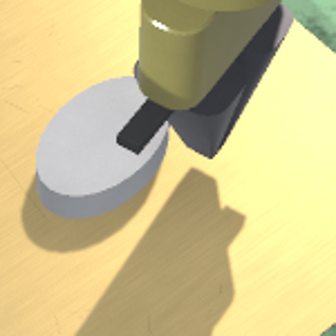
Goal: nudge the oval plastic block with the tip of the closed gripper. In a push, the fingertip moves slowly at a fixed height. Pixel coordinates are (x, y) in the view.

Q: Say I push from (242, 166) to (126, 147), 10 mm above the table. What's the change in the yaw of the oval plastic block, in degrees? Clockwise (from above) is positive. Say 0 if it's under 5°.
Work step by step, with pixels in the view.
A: In the view, it goes mostly left.
The center of mass is at (103, 146).
The push's line passes through the center of mass.
Pushing left, through the center of mass, slides it with almost no turn.
Answer: 0
